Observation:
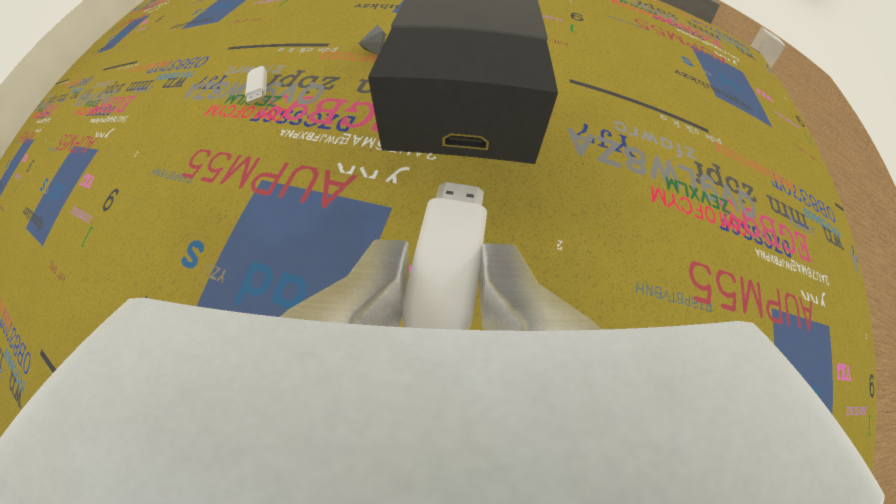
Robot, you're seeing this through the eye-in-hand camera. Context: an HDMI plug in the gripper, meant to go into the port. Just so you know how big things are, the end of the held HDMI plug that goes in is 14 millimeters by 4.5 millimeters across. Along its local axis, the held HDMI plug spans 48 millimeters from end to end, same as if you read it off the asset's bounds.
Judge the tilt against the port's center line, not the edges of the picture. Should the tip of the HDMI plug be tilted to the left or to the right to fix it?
The tip should be tilted to the left.
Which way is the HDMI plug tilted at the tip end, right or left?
Right
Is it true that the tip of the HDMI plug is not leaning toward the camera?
Yes
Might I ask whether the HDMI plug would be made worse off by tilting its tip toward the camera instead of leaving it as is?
No
